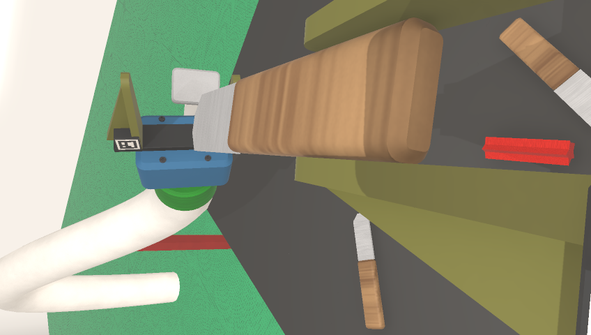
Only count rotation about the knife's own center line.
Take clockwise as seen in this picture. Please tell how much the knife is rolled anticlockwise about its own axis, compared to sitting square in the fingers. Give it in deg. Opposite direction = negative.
-4

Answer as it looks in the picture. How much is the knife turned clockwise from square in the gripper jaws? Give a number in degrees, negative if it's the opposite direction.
4

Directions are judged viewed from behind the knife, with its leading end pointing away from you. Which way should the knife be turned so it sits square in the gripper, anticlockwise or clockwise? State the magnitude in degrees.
Anticlockwise, 4°

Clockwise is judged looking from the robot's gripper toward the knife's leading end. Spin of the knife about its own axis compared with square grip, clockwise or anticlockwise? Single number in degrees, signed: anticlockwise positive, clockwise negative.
-4
